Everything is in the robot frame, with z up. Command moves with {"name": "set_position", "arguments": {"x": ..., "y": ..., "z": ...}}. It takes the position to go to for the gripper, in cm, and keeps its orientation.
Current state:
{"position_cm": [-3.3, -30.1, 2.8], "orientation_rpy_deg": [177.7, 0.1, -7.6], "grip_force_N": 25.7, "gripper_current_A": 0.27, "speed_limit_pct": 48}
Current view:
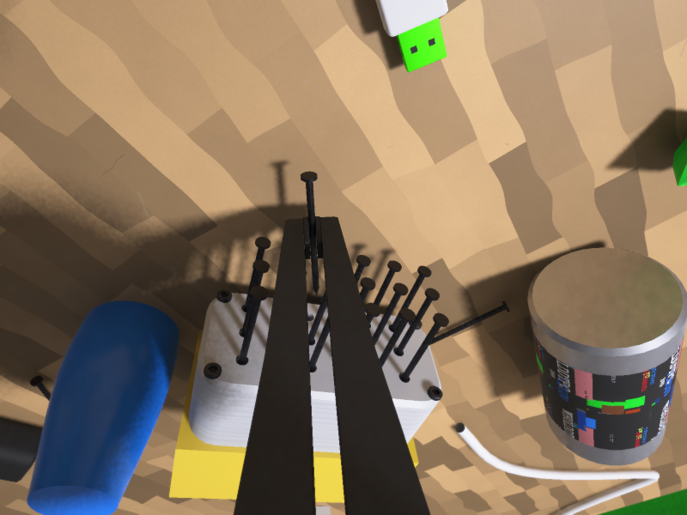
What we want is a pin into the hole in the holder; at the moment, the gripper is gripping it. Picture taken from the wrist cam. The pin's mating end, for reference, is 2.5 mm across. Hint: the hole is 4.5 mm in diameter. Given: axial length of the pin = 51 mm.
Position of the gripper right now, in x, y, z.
[-3.3, -30.1, 2.8]
